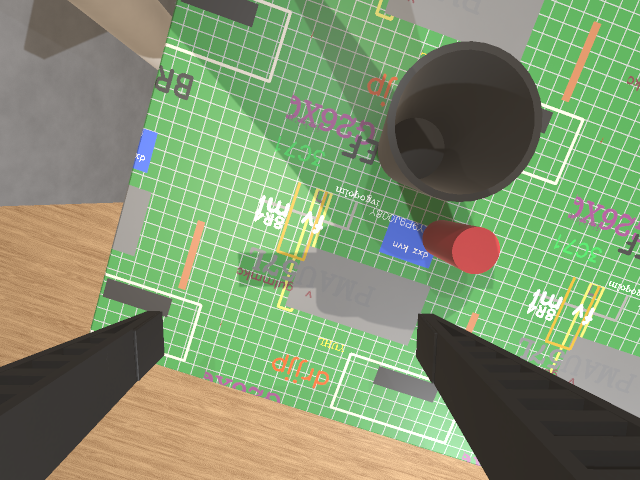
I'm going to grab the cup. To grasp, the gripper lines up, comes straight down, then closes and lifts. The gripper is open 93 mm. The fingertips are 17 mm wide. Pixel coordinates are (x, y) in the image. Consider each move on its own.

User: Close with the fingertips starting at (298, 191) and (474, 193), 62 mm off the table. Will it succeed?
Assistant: No

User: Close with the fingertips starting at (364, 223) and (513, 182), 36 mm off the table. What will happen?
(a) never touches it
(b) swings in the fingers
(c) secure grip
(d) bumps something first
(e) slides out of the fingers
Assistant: e

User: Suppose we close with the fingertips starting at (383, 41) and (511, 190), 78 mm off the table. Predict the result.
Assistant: It's held firmly, and lifts cleanly.

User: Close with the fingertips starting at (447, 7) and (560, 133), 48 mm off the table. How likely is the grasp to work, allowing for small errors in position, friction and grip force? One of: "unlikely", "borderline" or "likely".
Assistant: unlikely

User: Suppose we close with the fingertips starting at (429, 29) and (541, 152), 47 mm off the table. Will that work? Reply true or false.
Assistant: false

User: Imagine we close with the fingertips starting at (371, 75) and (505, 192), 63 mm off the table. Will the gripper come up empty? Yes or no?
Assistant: No

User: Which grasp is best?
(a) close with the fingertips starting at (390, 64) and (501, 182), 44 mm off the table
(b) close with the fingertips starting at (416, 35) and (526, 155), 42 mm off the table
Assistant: (a)

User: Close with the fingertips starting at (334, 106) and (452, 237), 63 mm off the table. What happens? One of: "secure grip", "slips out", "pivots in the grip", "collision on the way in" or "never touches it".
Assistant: slips out

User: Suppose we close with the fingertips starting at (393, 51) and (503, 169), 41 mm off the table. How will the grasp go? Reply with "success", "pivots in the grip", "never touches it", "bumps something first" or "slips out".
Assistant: success

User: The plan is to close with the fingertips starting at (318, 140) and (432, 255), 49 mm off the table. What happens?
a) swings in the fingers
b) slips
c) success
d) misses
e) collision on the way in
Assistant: e

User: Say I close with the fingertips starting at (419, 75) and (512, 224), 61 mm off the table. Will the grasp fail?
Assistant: Yes.
